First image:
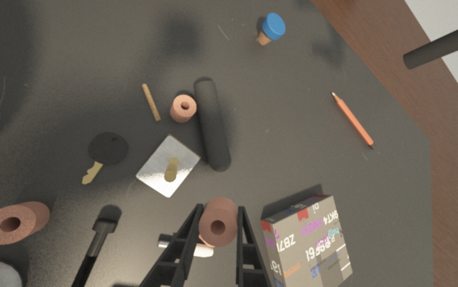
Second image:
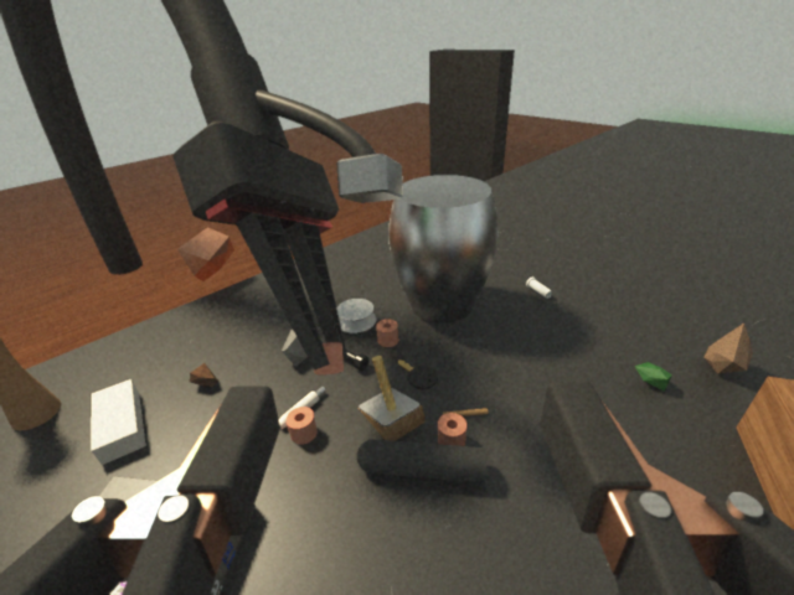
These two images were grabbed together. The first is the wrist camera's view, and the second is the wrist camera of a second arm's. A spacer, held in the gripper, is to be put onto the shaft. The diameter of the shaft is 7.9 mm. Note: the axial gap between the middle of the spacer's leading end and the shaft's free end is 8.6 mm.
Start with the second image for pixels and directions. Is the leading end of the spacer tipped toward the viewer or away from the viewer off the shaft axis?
Toward

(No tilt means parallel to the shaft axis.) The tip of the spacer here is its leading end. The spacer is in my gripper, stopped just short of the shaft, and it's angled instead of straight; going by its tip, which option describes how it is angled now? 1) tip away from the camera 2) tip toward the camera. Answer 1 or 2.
2

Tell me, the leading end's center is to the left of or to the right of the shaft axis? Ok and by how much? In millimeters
Left, 37.3 mm

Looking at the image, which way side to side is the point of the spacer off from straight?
Left

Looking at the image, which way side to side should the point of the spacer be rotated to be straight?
Right

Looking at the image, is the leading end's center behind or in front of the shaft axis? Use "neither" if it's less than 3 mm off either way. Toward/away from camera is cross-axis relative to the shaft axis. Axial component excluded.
In front

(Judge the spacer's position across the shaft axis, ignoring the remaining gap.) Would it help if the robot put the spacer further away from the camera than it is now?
Yes
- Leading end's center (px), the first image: (221, 212)
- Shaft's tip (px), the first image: (170, 176)
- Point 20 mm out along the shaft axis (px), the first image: (167, 187)
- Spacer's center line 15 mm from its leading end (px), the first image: (218, 223)
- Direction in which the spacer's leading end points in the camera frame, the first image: [0.06, -0.02, 1.00]
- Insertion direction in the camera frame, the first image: [-0.25, -0.11, 0.96]
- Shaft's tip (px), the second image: (376, 358)
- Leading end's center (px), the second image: (328, 371)
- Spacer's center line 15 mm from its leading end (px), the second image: (327, 351)
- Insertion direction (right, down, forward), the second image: [0.25, 0.93, 0.28]
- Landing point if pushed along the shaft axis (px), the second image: (332, 381)
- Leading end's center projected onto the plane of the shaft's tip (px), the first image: (218, 206)

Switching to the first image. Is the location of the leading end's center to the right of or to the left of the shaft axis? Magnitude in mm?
Right, 28.4 mm

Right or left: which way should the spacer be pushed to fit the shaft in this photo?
It should be pushed to the left.
